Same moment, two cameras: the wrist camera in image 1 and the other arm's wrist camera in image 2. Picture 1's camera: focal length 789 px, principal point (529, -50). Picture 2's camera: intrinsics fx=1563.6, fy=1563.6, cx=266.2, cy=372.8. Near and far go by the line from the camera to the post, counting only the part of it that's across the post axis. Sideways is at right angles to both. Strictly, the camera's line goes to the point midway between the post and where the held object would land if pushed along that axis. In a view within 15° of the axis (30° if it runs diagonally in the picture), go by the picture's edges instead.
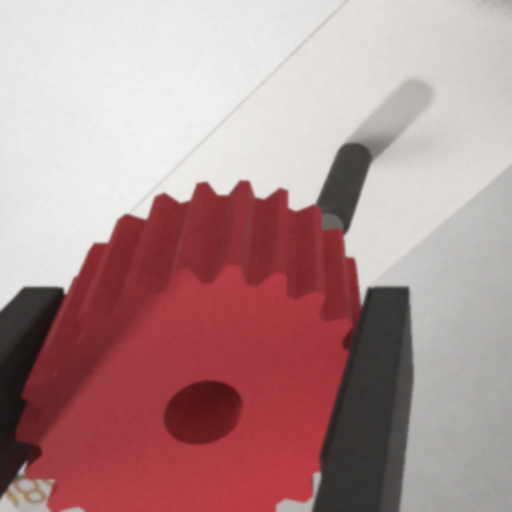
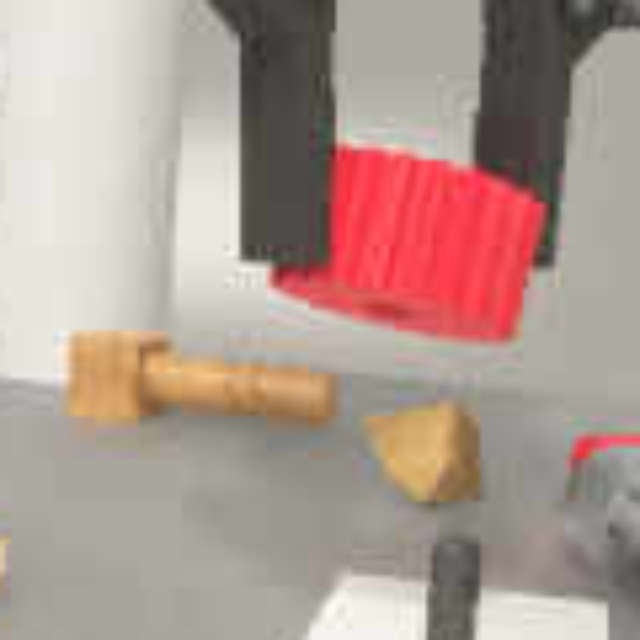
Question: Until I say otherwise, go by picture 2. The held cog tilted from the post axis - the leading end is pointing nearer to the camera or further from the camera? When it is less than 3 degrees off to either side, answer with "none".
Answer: nearer
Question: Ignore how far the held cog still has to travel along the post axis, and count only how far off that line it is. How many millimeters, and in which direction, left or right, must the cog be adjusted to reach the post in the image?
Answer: 14.8 mm, right
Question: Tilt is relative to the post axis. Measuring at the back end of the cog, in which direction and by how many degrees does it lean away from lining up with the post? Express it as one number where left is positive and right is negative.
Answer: -9°
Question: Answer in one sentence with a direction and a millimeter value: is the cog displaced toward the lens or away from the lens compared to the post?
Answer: It is displaced 6.1 mm away from the lens.
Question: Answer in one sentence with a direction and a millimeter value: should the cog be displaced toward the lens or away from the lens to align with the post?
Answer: It should be displaced 6.1 mm toward the lens.
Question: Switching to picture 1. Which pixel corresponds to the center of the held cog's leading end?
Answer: (220, 304)
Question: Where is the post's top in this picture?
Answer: (328, 226)
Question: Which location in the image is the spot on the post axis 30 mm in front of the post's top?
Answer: (287, 335)
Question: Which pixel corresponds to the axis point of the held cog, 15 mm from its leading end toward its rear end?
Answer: (210, 371)
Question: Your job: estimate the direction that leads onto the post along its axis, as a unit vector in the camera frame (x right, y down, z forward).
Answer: [0.00, -0.32, 0.95]
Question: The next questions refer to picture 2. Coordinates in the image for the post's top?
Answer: (458, 538)
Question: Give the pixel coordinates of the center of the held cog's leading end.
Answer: (390, 311)
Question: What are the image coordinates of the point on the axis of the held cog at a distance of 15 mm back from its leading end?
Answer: (409, 229)
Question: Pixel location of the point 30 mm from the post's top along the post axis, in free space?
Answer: (472, 368)
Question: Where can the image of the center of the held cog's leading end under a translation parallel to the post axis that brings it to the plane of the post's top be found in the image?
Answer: (374, 523)
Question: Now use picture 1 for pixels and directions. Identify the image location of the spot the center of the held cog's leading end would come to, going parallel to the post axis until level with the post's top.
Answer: (288, 168)
